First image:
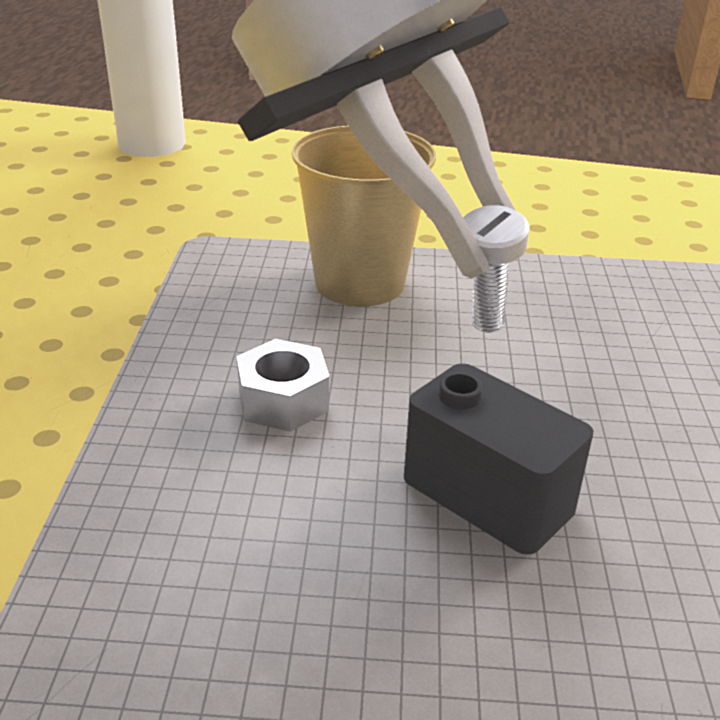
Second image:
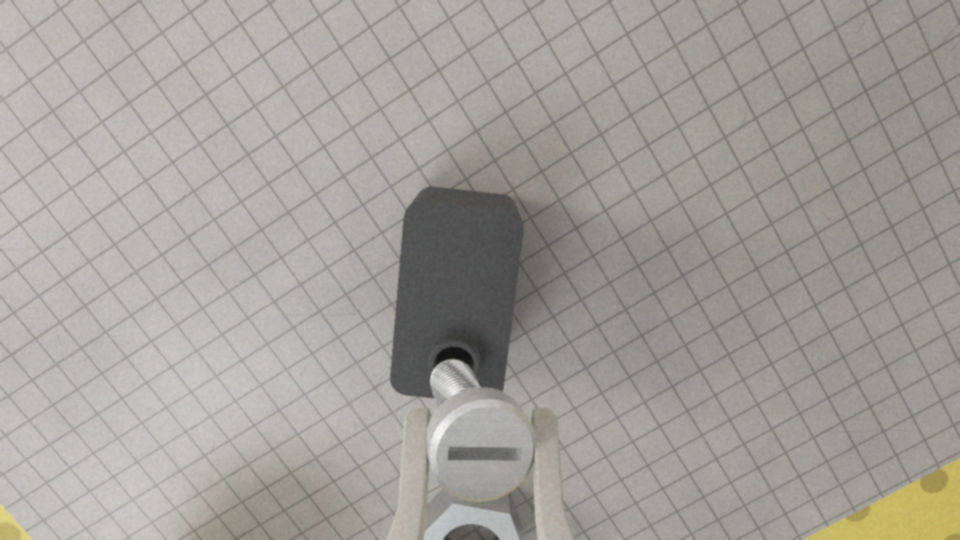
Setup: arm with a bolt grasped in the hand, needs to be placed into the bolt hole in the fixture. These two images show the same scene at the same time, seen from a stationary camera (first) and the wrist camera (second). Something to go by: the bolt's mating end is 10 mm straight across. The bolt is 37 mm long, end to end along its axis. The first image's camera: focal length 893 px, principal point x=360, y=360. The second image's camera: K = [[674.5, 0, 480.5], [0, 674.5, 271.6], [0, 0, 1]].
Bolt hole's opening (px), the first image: x=461, y=383
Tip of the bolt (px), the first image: x=488, y=322
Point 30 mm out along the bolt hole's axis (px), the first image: x=470, y=304
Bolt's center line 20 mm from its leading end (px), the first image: x=491, y=271
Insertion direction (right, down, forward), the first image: [-0.03, 0.82, 0.57]
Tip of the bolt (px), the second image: x=451, y=379
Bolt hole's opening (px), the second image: x=454, y=365
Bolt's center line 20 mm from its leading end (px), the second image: x=467, y=414
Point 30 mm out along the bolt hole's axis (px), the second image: x=448, y=415
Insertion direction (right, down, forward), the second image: [0.00, -0.23, 0.97]
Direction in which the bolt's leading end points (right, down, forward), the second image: [-0.20, -0.19, 0.96]
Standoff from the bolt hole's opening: 26.6 mm
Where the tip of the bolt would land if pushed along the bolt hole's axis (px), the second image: x=455, y=340
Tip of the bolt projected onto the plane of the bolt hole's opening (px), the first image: x=479, y=392

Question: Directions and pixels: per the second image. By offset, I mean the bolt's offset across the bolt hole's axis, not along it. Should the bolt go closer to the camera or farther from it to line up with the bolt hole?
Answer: Farther

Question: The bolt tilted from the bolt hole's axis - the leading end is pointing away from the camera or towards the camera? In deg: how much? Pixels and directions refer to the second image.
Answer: 3 degrees away

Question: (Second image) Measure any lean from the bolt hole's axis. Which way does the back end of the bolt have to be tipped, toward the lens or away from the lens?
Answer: Away from the lens

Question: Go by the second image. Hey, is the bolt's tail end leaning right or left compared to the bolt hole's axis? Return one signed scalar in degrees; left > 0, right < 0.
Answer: -11
